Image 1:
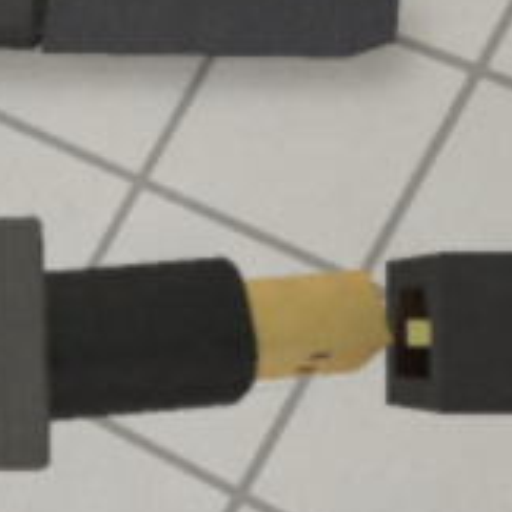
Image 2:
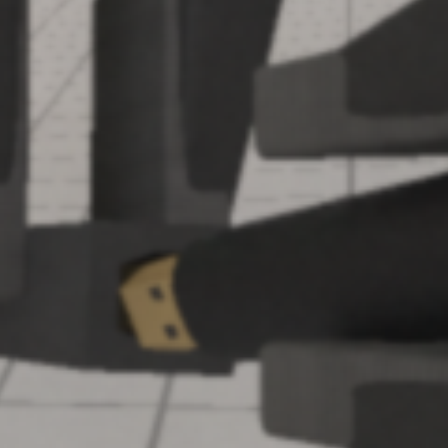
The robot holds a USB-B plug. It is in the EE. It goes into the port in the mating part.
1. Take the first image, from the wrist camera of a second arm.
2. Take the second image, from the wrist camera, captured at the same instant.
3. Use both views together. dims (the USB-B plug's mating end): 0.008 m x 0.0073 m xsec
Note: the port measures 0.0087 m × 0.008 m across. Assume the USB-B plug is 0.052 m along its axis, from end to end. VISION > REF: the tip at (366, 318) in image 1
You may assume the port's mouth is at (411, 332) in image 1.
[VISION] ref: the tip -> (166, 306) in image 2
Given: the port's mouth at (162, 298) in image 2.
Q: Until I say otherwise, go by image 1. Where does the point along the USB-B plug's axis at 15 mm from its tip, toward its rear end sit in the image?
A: (200, 333)
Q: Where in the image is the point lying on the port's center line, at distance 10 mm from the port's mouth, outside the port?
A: (295, 332)
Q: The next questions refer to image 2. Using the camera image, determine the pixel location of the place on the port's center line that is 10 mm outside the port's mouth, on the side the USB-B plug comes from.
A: (214, 300)
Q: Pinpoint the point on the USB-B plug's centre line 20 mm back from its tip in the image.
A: (305, 280)
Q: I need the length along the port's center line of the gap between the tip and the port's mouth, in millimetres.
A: 4
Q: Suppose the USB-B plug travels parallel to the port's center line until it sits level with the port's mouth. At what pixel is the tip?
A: (148, 305)
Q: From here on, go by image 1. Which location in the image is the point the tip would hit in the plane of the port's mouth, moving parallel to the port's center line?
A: (408, 318)
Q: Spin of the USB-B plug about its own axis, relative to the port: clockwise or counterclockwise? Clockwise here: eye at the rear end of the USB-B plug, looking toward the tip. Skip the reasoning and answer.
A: counterclockwise
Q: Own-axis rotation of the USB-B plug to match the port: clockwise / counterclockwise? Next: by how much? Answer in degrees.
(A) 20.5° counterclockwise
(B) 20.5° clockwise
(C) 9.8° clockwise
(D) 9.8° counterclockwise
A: B
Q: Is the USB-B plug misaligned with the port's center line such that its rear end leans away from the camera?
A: no
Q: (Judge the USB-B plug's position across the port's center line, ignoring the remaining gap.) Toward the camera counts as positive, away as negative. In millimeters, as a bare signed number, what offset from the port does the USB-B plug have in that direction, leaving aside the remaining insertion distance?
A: -1
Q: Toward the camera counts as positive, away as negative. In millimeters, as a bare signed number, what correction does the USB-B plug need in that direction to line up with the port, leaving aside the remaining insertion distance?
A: 1
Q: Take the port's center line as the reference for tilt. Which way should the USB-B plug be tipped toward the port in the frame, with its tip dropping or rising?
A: dropping
